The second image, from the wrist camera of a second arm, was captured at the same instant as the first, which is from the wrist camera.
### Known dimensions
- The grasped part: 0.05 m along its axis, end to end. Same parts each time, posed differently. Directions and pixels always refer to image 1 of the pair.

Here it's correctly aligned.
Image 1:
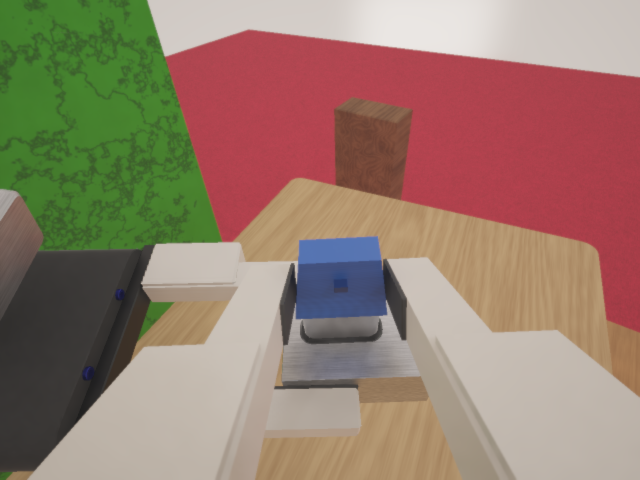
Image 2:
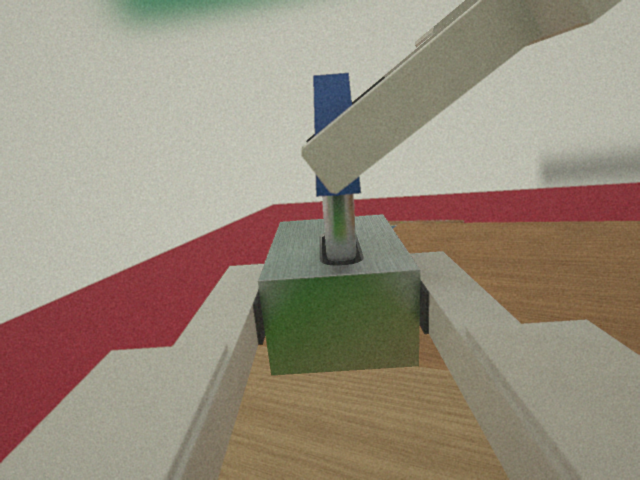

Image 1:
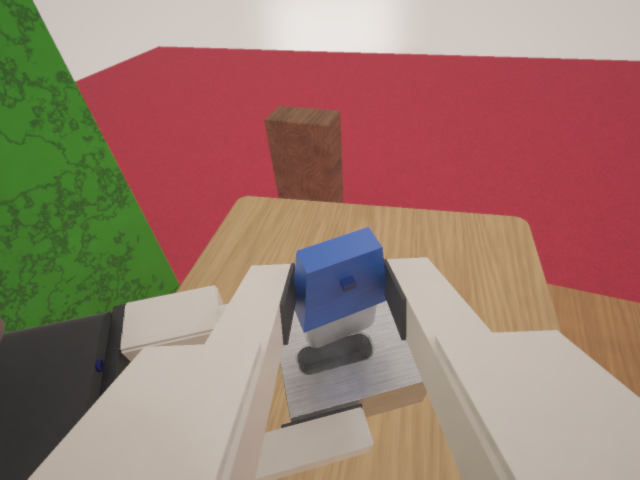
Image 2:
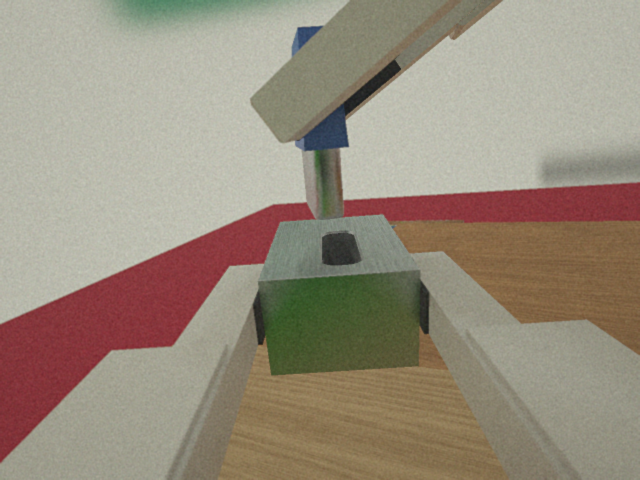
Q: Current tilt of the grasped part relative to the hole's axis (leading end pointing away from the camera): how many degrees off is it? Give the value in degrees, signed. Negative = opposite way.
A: -1

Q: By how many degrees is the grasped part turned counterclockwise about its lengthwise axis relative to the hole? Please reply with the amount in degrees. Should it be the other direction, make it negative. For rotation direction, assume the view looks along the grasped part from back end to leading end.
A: +8

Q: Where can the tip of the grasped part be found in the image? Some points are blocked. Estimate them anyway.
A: (339, 328)

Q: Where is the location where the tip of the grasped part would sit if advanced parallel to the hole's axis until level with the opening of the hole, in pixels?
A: (340, 340)

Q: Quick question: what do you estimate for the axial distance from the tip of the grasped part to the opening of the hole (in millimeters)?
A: 12 mm

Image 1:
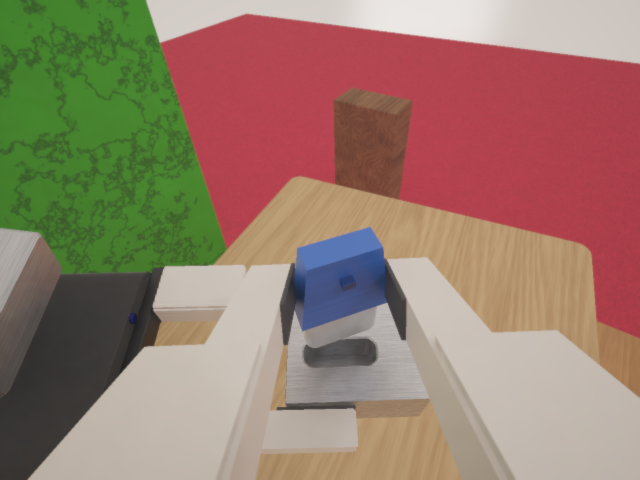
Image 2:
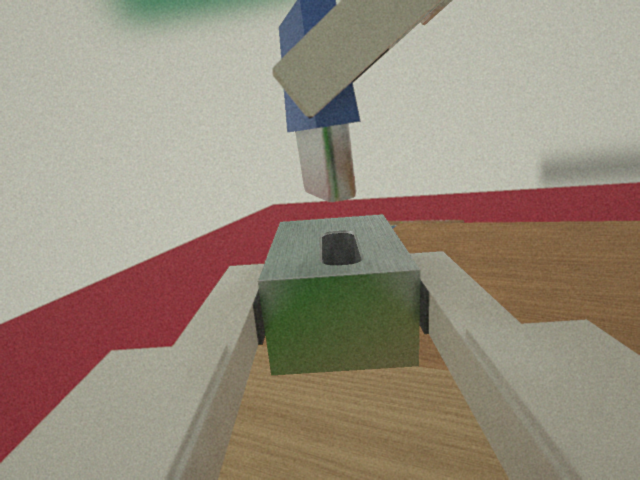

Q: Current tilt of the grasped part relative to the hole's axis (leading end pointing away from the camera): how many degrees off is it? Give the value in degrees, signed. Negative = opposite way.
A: -4

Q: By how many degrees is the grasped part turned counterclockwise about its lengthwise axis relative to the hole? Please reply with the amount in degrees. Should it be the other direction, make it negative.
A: +19

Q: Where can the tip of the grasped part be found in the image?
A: (339, 329)

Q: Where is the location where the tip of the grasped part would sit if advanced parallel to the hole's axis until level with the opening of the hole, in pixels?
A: (339, 346)

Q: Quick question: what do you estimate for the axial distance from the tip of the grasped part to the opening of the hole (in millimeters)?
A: 17 mm
